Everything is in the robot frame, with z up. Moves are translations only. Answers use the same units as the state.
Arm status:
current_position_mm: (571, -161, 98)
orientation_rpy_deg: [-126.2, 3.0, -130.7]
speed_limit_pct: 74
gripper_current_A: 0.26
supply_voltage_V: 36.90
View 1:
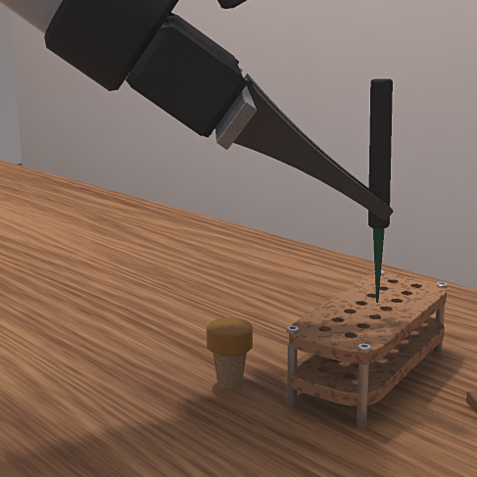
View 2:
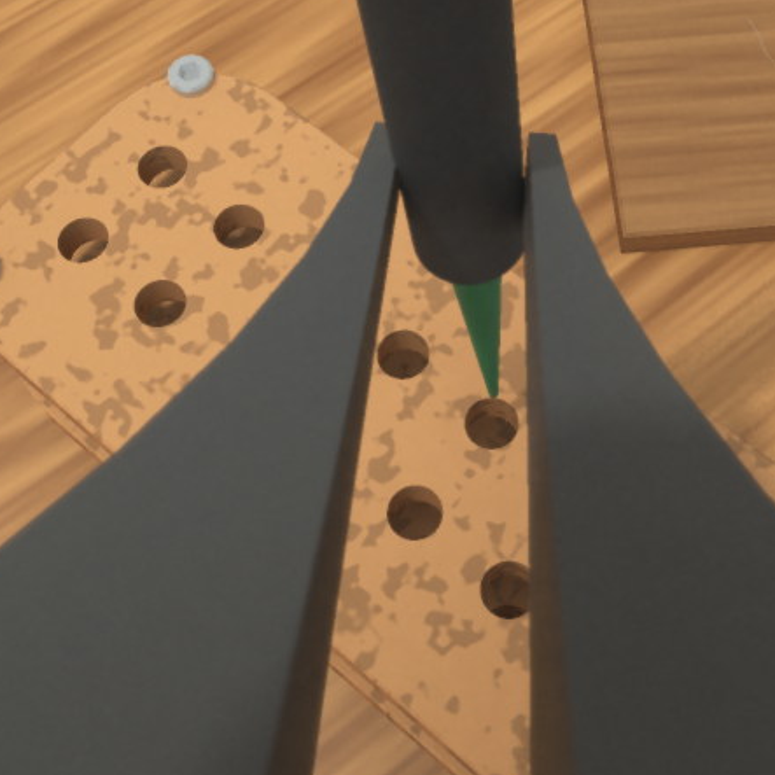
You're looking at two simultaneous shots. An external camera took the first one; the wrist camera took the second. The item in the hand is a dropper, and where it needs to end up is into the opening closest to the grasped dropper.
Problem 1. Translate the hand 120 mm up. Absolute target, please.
(571, -161, 218)
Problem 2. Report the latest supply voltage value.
36.90 V
